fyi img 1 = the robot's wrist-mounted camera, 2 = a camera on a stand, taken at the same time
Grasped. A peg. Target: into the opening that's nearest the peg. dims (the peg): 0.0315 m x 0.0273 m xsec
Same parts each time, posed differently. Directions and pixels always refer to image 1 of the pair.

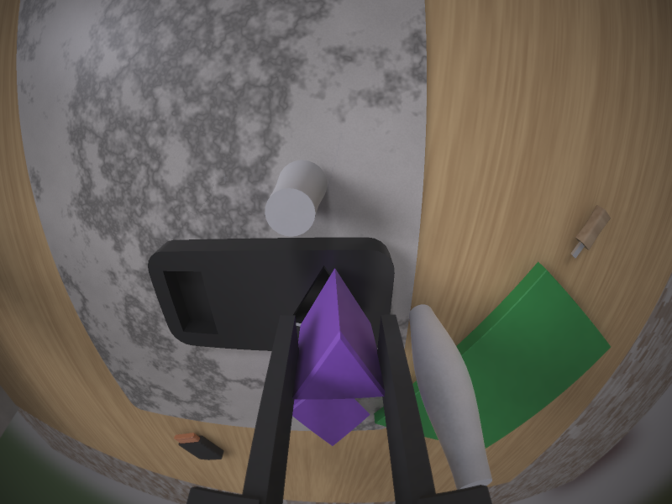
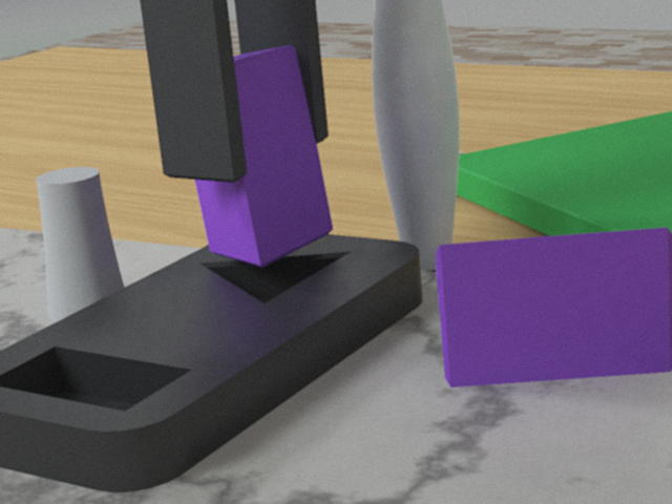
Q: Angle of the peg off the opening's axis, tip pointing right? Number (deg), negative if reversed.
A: -2

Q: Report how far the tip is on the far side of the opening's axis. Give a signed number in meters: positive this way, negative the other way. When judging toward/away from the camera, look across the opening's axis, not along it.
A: -0.0037

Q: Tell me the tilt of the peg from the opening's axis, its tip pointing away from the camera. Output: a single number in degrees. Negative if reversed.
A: 8

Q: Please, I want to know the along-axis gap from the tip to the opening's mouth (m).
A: 0.0032 m

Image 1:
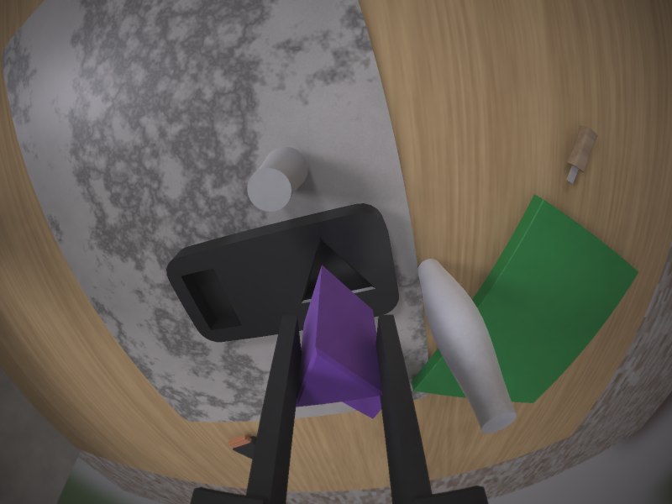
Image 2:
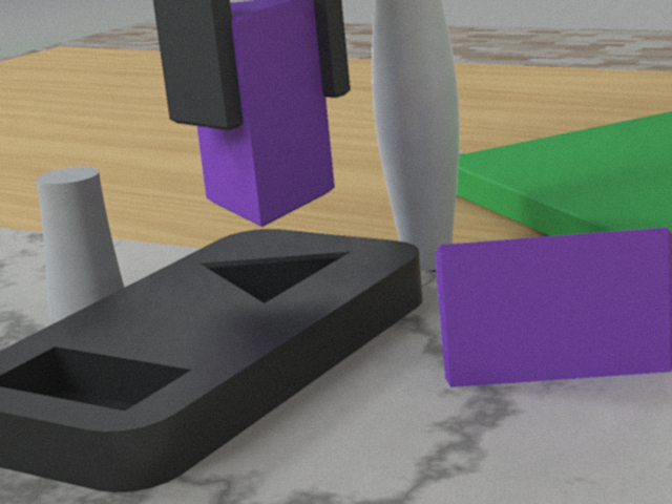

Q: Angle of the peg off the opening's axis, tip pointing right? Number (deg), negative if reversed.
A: 0

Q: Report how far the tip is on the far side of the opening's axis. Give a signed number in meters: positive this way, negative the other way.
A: 0.0007

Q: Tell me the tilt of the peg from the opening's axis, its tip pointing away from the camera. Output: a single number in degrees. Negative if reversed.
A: 0

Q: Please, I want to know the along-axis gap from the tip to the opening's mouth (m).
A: 0.0161 m
